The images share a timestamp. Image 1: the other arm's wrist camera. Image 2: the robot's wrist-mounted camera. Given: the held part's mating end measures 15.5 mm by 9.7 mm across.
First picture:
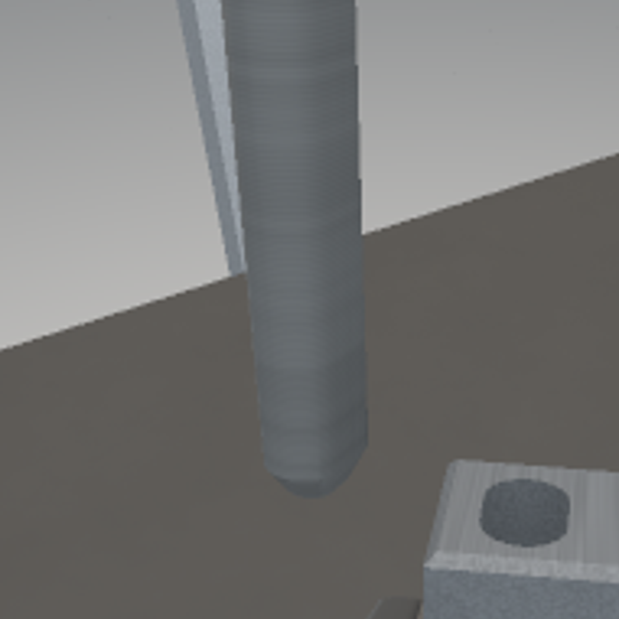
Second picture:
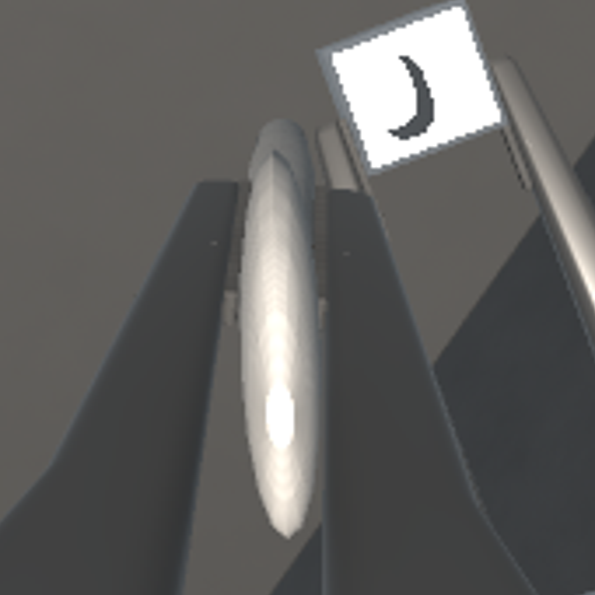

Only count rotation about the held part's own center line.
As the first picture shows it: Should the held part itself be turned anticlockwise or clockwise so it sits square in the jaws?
clockwise
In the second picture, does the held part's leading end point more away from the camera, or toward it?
away
